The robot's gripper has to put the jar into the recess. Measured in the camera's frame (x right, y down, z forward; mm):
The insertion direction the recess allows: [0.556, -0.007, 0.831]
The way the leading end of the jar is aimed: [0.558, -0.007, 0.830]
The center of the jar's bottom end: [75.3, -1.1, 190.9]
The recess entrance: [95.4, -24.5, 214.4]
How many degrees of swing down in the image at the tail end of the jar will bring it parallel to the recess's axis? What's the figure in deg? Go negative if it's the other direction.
0.0
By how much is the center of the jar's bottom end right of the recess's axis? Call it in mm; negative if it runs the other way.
-3.5
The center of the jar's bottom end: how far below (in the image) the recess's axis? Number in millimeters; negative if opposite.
23.2
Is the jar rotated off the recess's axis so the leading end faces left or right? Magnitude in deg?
right, 0.1 degrees
